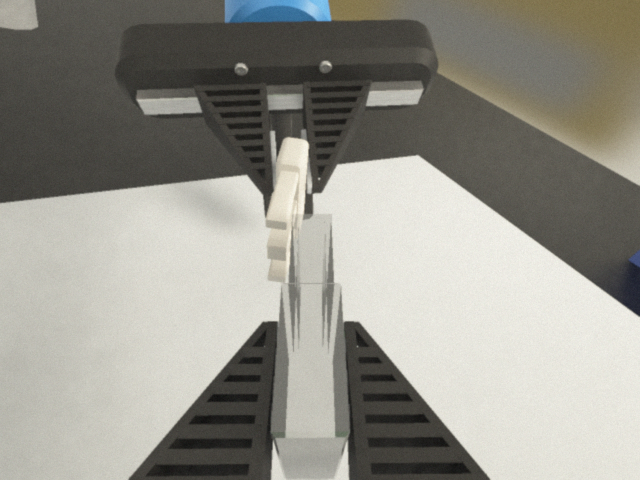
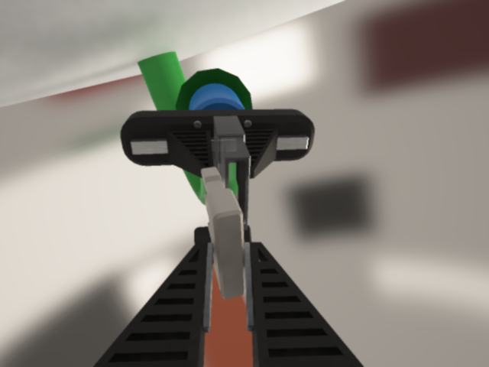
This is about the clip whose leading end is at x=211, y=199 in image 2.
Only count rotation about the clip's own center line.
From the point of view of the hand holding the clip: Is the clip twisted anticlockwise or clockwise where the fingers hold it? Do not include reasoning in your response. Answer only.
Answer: Anticlockwise
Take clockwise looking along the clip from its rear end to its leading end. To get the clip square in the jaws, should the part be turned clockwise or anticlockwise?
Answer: Clockwise
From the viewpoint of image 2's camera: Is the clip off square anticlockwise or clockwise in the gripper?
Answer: Anticlockwise
